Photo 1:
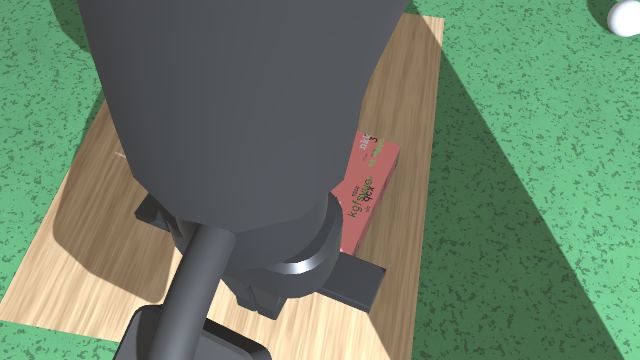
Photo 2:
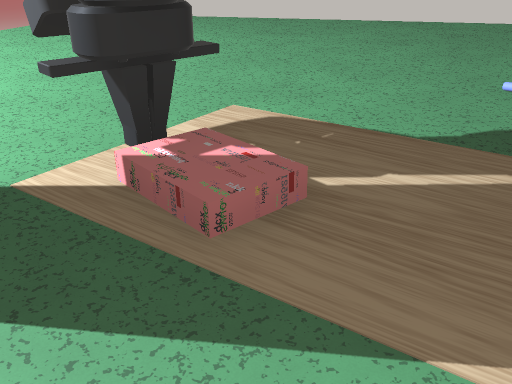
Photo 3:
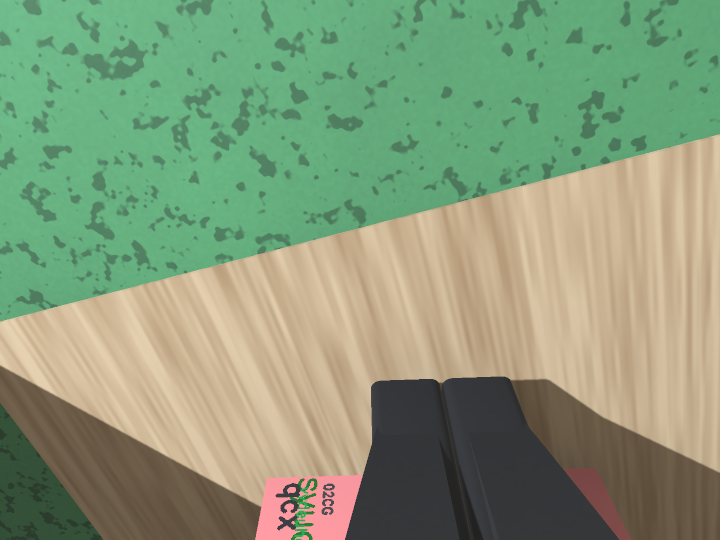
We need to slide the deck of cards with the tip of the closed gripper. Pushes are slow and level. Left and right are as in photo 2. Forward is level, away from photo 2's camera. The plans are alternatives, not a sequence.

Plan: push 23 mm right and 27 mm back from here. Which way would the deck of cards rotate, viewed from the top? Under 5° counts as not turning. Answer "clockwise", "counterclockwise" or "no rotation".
no rotation

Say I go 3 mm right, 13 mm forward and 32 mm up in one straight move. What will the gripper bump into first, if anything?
Nothing

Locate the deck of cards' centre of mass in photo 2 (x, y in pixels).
[207, 173]

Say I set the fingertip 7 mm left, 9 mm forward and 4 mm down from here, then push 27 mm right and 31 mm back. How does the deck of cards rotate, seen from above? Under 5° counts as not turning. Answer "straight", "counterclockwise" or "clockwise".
straight

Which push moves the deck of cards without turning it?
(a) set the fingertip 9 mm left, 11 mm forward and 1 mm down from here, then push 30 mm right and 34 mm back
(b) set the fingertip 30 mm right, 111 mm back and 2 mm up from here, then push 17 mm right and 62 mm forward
(a)

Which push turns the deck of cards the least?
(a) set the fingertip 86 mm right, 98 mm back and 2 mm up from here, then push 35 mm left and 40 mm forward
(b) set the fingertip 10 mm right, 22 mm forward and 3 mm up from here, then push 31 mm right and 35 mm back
(a)

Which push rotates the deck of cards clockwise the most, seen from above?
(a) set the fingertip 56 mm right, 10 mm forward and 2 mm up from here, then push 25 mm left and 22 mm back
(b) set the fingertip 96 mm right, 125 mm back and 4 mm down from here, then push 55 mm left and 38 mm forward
(b)

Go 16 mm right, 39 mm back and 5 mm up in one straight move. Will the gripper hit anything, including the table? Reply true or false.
true

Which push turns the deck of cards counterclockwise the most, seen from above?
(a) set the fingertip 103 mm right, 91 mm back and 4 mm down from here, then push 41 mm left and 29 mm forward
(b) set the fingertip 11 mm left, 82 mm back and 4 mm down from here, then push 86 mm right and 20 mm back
(b)

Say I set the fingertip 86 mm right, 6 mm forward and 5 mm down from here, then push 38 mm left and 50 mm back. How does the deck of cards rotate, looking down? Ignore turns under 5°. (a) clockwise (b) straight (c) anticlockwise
b
